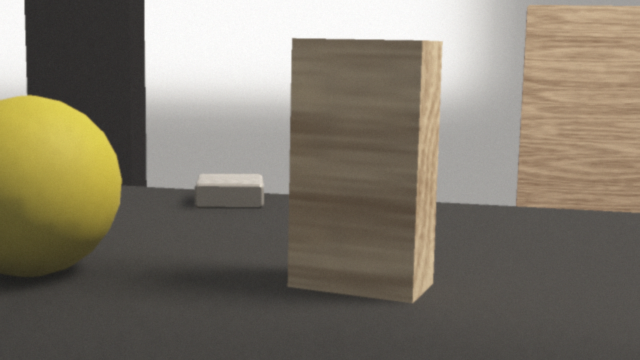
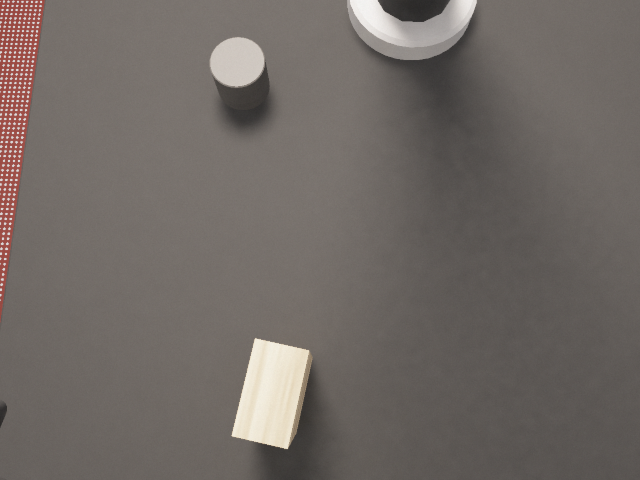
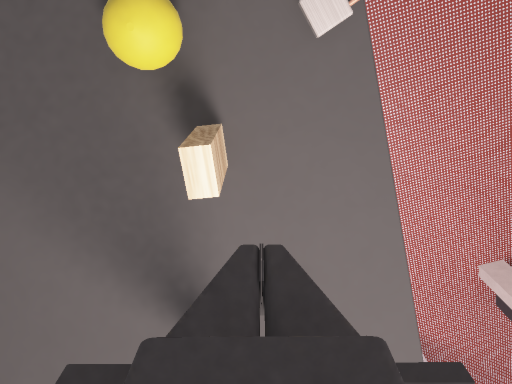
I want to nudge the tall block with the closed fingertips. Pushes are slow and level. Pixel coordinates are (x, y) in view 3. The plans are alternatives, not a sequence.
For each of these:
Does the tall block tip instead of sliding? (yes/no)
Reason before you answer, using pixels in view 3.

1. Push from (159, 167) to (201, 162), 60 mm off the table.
Center of mass: (206, 157)
The push is 60 mm up, and the edge of the base is 14 mm past the center of mass.
Tipping takes table friction over about 0.2, and most tables have more.
Answer: yes

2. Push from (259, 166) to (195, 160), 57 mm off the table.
Center of mass: (206, 157)
The push is 57 mm up, and the edge of the base is 14 mm past the center of mass.
Tipping takes table friction over about 0.2, and most tables have more.
Answer: yes
